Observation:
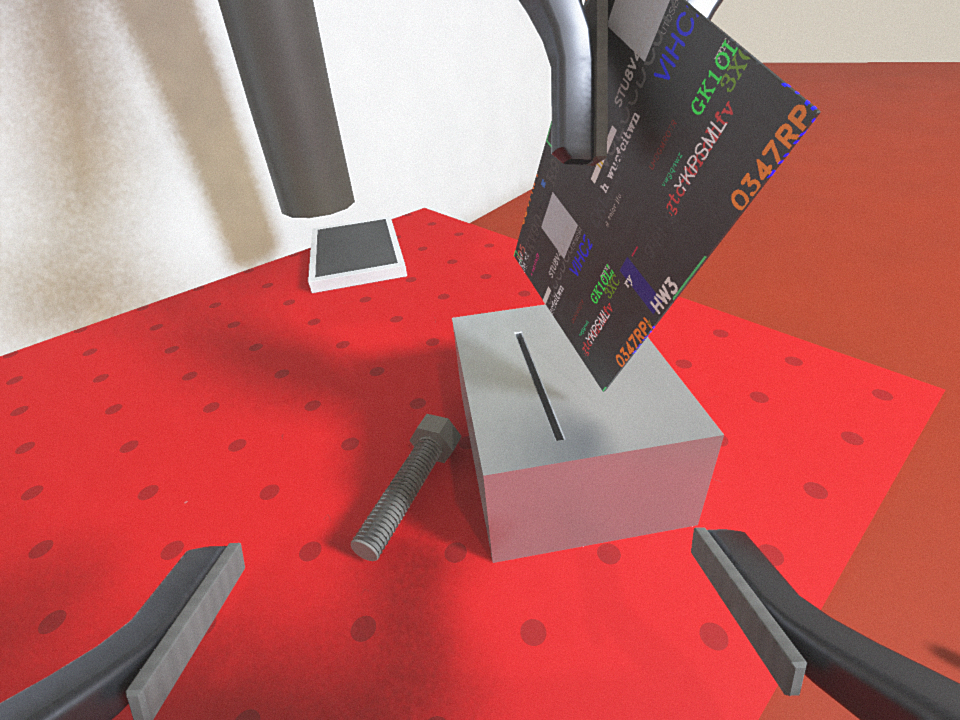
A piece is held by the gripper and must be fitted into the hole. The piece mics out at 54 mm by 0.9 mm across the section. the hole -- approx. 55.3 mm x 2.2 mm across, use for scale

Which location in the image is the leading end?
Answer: (556, 318)
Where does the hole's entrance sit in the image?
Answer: (536, 378)
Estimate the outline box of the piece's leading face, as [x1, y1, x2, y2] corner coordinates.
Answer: [515, 258, 602, 388]
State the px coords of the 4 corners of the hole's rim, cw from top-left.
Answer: (515, 333), (521, 332), (563, 438), (556, 439)
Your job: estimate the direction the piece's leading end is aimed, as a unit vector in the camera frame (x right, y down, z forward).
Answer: [-0.14, 0.51, 0.85]
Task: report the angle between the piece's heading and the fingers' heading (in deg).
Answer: 52°
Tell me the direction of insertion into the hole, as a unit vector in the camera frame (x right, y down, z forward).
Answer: [0.07, 0.81, 0.58]
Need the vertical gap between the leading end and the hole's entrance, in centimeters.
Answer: 1.9 cm
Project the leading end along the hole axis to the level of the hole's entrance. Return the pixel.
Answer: (555, 367)
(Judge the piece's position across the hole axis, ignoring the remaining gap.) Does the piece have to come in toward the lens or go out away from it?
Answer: in
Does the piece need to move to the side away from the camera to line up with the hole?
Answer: No
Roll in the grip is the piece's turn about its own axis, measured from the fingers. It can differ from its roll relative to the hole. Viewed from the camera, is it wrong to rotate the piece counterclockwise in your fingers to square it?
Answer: Yes
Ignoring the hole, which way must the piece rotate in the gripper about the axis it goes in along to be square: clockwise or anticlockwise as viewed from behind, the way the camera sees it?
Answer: clockwise
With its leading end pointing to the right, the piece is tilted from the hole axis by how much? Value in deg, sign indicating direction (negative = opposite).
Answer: -14
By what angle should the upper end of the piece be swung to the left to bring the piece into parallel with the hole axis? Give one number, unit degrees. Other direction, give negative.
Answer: +14
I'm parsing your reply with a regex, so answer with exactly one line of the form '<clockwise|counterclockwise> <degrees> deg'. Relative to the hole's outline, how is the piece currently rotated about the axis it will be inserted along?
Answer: counterclockwise 19 deg
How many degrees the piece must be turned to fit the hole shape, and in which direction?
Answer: 19° clockwise
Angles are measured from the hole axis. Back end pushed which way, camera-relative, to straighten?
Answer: Away from the camera.
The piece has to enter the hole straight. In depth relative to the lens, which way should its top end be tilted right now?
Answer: Away from the lens
